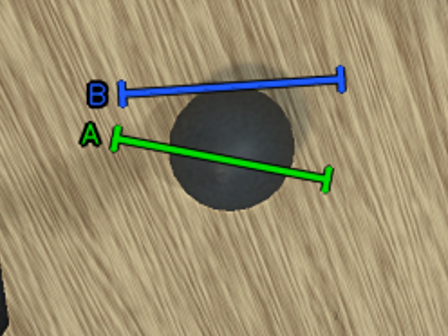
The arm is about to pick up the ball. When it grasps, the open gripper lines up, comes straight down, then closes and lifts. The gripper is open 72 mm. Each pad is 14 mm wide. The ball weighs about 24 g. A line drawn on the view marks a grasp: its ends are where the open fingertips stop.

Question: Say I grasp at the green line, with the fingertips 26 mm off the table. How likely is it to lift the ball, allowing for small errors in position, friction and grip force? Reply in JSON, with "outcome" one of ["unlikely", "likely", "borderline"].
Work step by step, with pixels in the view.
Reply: Open fingertips: (115, 138) and (327, 179)
Way in: clear.
The fingers overlap it by 17 mm from their tips.
Width at the pads: 40 mm
Once gripped, the pads press on it about 10° from head-on.
Weight: about 24 g
Center of mass: (232, 147), 3 mm horizontally from the middle of where it's gripped
The pads can hold that.
Answer: {"outcome": "likely"}
